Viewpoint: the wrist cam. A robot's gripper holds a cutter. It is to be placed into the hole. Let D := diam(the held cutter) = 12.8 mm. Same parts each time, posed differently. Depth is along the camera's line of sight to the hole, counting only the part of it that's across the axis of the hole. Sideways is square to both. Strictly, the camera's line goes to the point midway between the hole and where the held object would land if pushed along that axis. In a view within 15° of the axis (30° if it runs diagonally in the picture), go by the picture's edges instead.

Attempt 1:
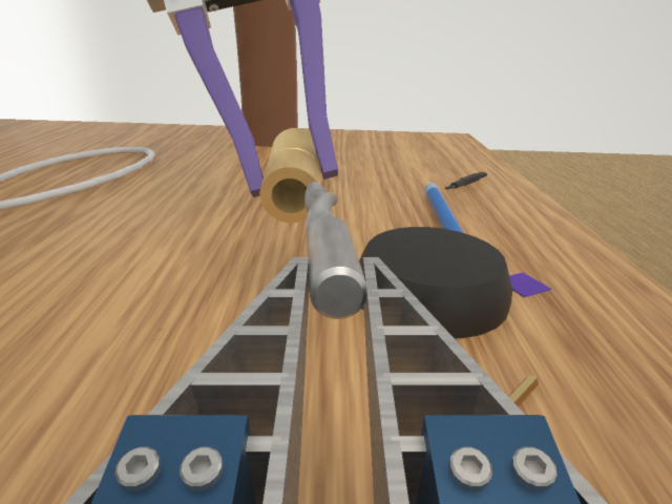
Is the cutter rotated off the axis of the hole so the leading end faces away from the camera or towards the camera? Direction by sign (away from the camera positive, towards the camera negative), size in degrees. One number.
+9.8
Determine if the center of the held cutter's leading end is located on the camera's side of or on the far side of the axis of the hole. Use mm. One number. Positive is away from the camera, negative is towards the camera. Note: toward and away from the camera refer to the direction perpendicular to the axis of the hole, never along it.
-4.9
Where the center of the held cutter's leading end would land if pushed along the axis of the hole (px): [320, 187]
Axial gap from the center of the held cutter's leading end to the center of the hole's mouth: 7.2 mm

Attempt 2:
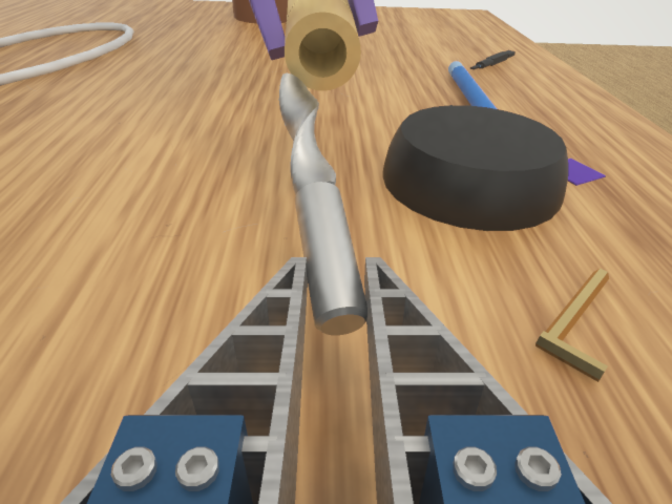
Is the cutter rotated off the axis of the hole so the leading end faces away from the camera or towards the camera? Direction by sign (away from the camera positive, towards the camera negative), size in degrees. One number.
-12.5
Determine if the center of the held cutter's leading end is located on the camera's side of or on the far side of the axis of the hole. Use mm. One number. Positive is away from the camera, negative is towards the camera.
+10.0
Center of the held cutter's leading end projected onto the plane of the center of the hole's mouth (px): [295, 84]
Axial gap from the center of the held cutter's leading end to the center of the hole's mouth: 2.0 mm

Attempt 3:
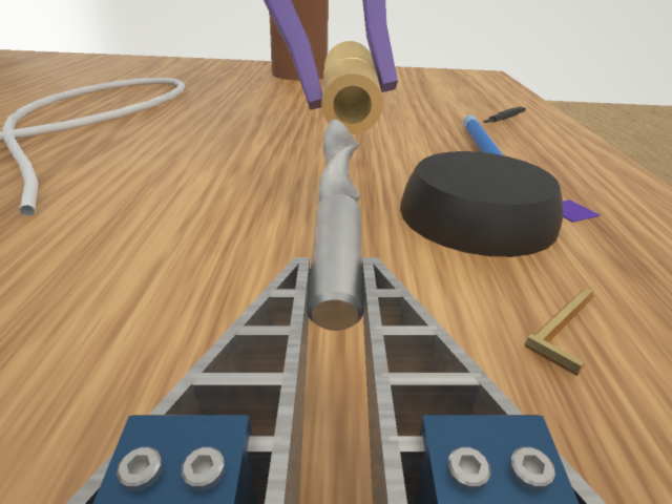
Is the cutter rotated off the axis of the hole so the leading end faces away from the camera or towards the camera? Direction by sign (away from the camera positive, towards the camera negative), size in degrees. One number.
-3.6
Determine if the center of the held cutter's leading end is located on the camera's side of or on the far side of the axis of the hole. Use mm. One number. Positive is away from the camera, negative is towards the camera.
+1.7
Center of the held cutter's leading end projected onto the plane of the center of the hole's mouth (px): [340, 110]
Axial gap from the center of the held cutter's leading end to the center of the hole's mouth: 24.0 mm

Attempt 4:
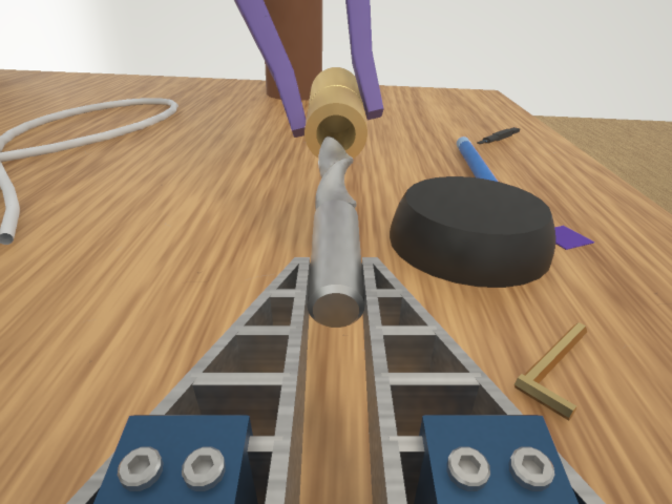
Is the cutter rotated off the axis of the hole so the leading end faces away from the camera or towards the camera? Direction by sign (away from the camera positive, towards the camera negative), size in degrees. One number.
0.0
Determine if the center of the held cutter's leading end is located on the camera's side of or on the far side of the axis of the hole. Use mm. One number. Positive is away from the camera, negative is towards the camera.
+1.7
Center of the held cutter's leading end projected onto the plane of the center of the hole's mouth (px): [335, 138]
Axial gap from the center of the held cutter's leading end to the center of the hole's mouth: 12.0 mm

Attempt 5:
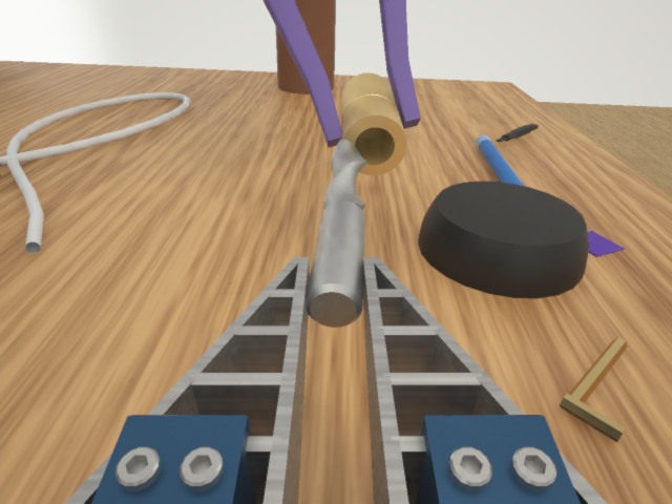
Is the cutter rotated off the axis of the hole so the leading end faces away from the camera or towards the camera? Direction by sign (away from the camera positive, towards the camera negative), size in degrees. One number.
+2.8
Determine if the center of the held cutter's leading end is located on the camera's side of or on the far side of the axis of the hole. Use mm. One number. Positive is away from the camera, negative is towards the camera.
-1.6
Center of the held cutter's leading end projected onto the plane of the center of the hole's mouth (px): [350, 146]
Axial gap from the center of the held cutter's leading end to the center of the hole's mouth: 6.1 mm

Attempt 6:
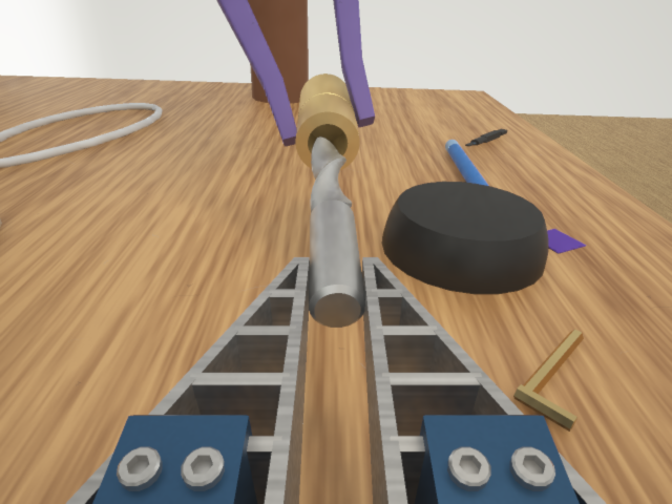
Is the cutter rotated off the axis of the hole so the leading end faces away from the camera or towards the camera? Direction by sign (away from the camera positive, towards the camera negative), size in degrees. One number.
0.0
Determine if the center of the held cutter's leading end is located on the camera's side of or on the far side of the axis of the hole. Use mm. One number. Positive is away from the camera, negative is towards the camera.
0.0
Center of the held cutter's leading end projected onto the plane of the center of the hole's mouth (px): [327, 143]
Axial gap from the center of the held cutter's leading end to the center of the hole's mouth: 6.8 mm

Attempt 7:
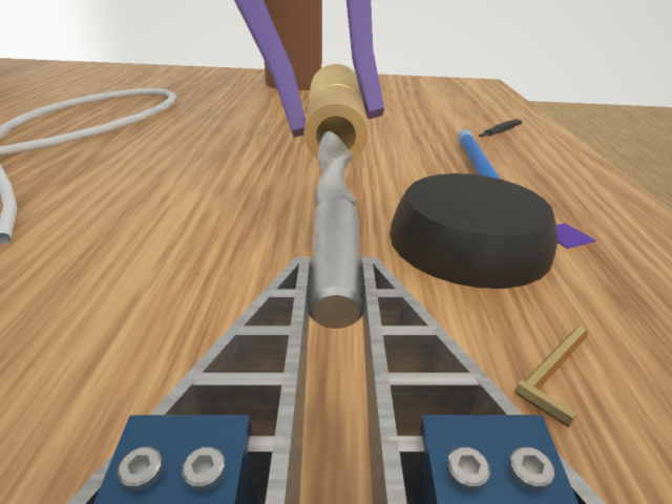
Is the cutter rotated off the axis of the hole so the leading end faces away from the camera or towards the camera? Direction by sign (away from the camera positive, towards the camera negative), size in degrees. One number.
0.0
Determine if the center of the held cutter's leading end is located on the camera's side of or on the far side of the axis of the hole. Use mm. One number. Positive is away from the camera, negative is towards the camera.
0.0
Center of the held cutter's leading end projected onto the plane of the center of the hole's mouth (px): [336, 135]
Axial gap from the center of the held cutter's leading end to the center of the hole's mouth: 9.0 mm

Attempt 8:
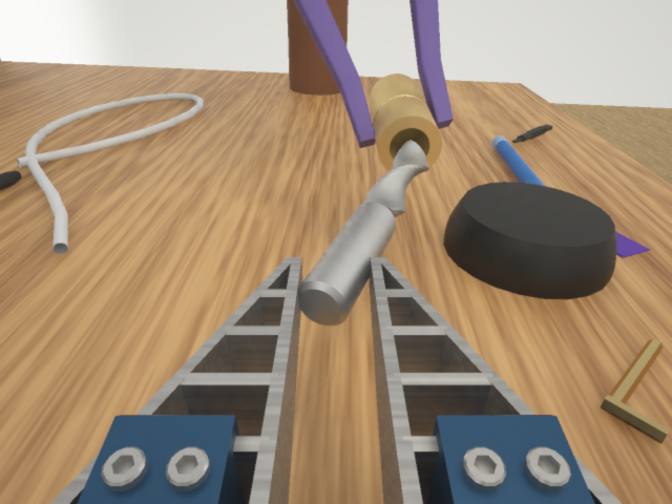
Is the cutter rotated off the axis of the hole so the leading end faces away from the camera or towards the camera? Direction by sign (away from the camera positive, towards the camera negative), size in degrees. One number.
+9.6
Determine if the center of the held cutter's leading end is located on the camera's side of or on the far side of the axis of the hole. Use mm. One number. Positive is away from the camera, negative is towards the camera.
-1.2
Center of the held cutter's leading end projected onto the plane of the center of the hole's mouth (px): [413, 143]
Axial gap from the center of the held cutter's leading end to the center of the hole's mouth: 10.9 mm
